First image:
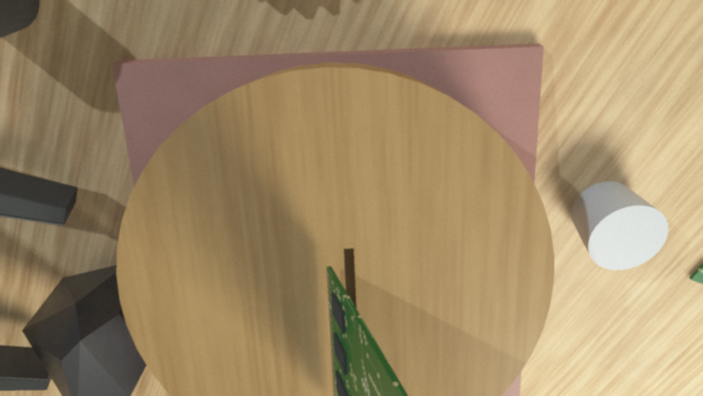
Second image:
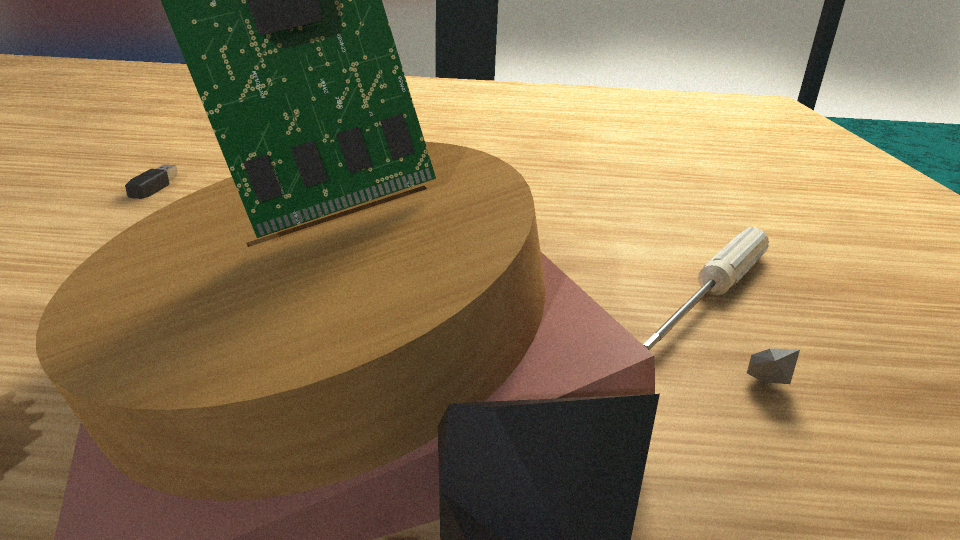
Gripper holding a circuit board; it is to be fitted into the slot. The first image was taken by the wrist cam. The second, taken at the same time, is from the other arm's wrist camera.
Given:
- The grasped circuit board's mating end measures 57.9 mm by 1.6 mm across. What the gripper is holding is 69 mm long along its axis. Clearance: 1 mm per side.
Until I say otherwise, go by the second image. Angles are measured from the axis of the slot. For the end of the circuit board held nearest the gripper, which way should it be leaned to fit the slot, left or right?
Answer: right

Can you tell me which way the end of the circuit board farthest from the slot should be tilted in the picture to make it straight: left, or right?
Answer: Right

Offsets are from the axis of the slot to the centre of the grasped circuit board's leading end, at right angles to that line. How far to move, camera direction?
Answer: 6.6 mm away from the camera.

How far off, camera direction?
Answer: 6.6 mm too close to the camera.

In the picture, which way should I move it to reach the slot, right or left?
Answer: left

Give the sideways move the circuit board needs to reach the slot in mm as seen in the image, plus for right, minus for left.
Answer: -3.7 mm

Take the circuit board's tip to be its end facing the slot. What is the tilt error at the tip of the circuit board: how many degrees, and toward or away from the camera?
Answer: 16° toward the camera
